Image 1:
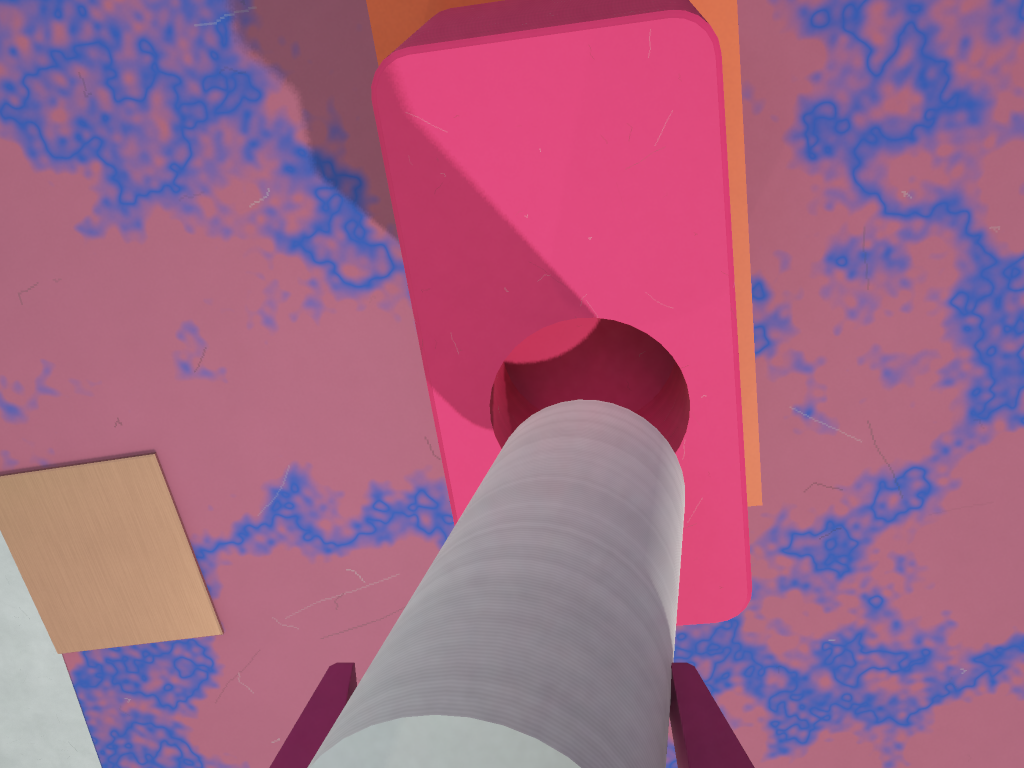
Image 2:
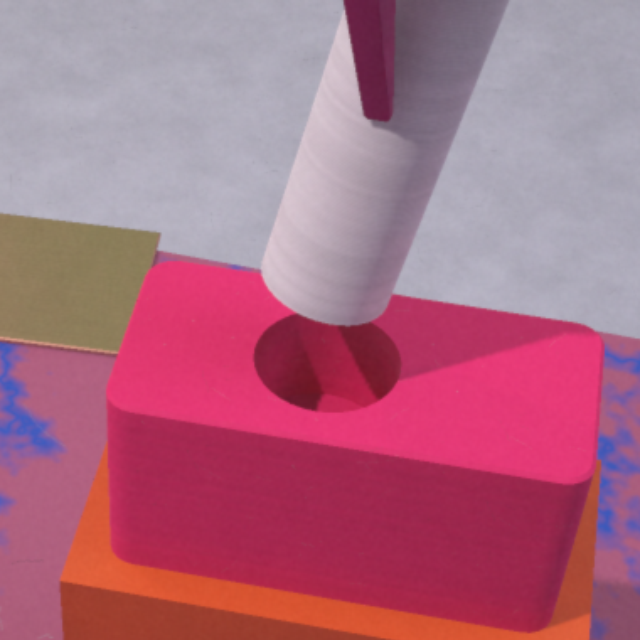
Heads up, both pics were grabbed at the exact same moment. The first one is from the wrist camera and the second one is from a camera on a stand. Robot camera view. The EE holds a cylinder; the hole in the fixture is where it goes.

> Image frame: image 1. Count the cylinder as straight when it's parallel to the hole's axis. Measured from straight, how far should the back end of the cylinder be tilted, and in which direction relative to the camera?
11°, away from the camera
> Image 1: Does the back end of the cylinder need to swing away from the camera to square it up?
Yes
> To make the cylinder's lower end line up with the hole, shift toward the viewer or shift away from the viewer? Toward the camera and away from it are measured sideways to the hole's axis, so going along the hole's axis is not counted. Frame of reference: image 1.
Toward
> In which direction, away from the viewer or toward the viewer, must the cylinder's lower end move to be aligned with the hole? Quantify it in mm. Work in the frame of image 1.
Toward, 2.2 mm
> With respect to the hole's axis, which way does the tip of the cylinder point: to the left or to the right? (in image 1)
Right
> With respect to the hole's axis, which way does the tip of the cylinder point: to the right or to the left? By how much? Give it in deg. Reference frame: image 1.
Right, 7°
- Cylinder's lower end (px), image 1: (588,492)
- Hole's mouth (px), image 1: (589,410)
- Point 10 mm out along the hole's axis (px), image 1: (589,440)
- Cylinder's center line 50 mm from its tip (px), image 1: (530,669)
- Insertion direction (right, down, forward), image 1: [0.06, -0.43, 0.90]
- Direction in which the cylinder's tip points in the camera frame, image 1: [0.18, -0.25, 0.95]
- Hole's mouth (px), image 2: (327,359)
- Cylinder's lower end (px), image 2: (325,281)
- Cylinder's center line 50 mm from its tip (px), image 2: (400,75)
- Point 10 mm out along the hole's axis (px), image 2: (331,325)
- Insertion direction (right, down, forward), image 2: [-0.03, 0.66, 0.75]
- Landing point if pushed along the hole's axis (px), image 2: (317,356)
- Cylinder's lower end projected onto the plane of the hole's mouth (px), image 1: (587,422)
